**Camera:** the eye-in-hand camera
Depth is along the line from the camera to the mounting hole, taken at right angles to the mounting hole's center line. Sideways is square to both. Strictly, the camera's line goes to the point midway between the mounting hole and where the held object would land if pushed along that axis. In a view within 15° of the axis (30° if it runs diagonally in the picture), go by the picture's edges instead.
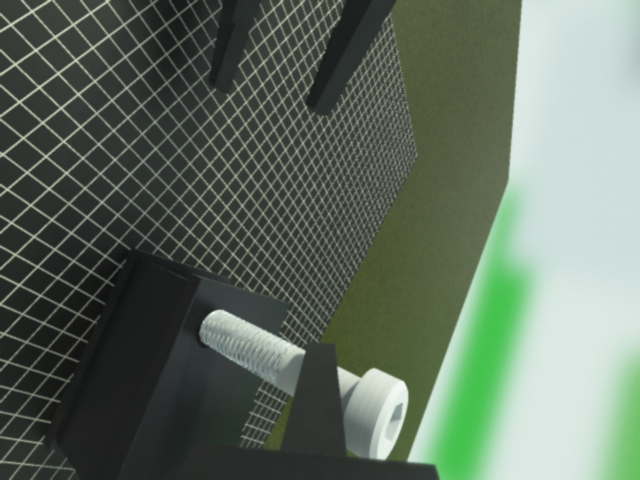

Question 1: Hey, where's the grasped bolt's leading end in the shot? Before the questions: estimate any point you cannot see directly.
(214, 326)
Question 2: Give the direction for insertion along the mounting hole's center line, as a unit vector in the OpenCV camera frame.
[-0.80, -0.21, 0.56]
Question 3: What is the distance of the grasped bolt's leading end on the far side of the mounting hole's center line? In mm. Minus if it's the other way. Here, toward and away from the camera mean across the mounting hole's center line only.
-3
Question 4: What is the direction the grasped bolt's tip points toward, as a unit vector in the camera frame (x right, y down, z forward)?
[-0.81, -0.21, 0.55]
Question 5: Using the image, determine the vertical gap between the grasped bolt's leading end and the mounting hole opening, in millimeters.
3 mm
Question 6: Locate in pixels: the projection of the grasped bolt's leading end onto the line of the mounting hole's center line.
(216, 332)
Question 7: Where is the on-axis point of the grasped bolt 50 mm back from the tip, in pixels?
(303, 375)
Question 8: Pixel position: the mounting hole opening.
(212, 330)
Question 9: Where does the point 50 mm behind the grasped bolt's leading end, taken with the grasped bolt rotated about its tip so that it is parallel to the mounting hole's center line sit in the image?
(302, 376)
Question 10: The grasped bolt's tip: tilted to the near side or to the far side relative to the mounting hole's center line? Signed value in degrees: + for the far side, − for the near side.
-0.4
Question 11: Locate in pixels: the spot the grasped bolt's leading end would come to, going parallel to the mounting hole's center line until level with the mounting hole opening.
(210, 324)
